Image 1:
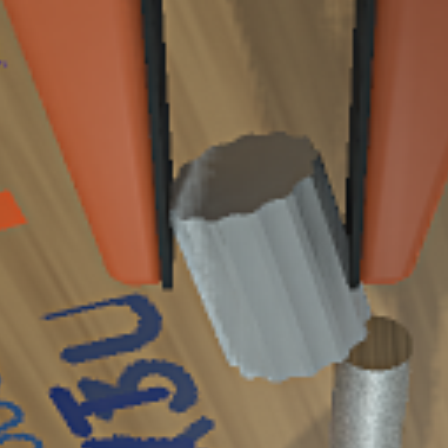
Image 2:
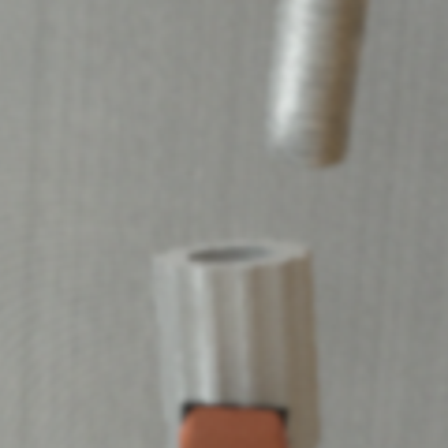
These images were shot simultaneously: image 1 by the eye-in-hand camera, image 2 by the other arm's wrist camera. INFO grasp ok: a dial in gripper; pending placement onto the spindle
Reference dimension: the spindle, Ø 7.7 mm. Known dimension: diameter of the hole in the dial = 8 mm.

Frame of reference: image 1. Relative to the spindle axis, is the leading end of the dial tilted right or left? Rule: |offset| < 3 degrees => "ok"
right
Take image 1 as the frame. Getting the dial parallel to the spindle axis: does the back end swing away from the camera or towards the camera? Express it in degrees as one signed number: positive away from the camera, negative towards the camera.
-7.8
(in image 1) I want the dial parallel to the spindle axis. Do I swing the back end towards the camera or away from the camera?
towards
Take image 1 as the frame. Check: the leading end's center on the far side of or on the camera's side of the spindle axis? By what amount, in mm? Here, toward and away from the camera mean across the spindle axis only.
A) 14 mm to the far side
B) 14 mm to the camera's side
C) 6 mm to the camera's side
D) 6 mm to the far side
C
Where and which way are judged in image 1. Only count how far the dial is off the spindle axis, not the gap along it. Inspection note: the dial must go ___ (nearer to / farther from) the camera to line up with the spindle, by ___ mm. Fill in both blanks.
Farther from, 6 mm
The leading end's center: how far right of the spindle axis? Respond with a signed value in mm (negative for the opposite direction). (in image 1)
-7
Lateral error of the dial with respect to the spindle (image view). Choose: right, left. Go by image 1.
Left
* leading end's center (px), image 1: (298, 332)
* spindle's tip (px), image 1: (374, 342)
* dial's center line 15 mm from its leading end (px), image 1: (248, 198)
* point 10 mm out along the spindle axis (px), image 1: (380, 268)
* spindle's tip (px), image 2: (305, 150)
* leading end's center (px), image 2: (231, 254)
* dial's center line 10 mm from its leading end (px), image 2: (238, 365)
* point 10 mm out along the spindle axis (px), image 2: (292, 248)
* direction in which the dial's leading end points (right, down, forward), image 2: [-0.04, -0.98, -0.20]
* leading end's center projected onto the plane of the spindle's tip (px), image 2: (239, 178)
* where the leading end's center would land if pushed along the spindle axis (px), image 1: (296, 385)
